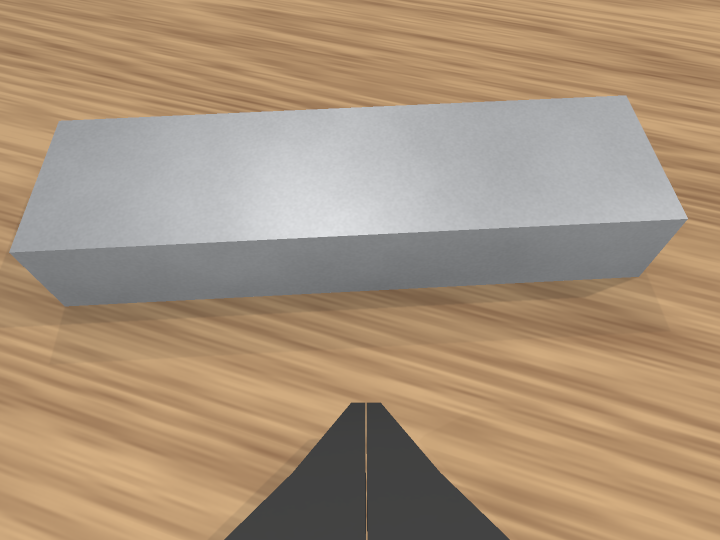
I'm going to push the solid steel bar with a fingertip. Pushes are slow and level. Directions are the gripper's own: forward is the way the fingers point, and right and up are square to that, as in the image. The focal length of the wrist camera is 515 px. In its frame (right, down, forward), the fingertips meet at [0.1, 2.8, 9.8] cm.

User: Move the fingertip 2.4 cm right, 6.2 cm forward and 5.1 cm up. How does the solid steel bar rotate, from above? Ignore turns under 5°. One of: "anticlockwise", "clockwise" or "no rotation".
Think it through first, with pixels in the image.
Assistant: The push goes from [366, 419] to [451, 125].
In the image, it goes mostly up.
The center of mass is at [350, 199]. Projected to the push's height, it's at [350, 205].
The push's line passes right of the center of mass.
Pushing up, right of the center of mass, turns it counterclockwise.
Answer: anticlockwise

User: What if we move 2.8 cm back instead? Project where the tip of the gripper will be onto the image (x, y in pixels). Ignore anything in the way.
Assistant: [366, 535]
